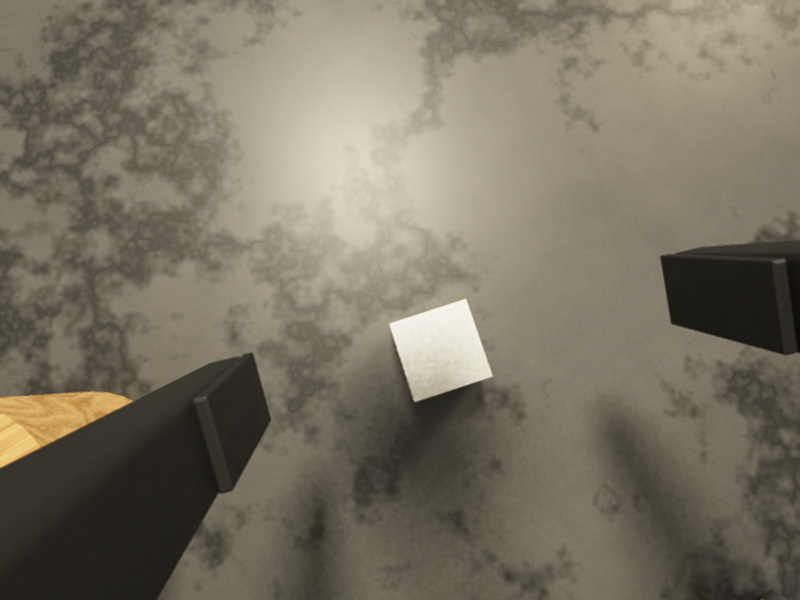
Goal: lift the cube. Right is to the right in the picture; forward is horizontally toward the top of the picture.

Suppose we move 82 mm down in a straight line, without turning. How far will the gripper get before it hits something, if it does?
About 76 mm
